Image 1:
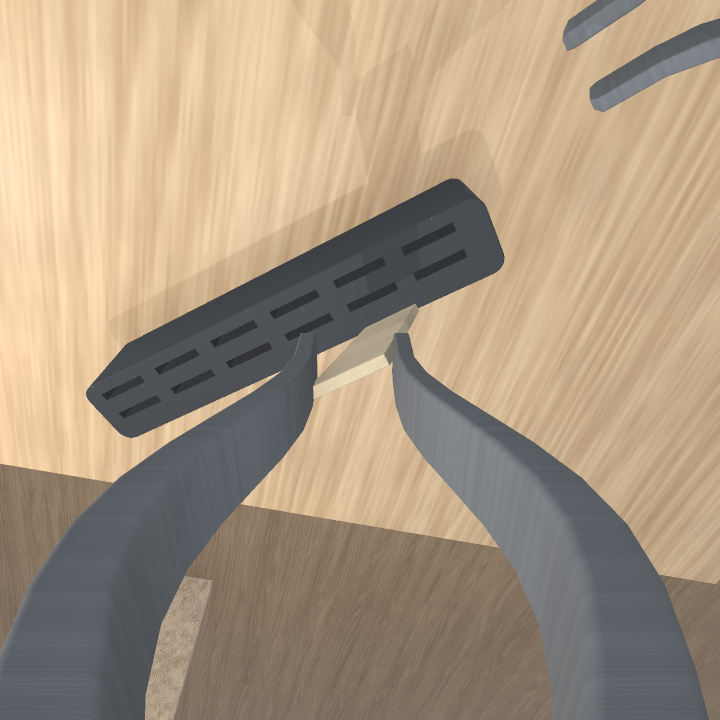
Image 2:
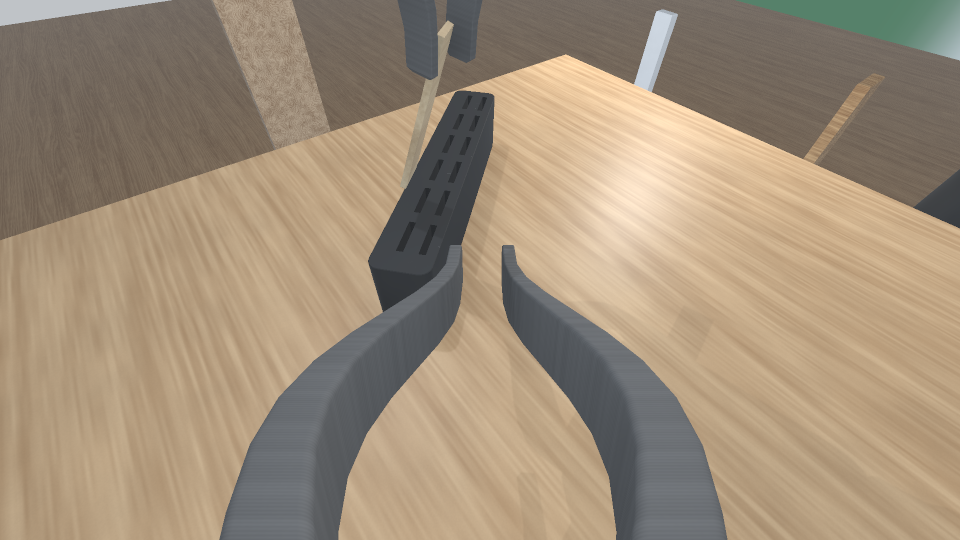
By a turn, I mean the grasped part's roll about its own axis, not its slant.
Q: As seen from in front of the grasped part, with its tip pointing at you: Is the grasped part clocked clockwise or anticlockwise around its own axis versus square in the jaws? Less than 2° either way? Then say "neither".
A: clockwise
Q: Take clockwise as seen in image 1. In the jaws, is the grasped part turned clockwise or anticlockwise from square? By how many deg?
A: 27.8° anticlockwise
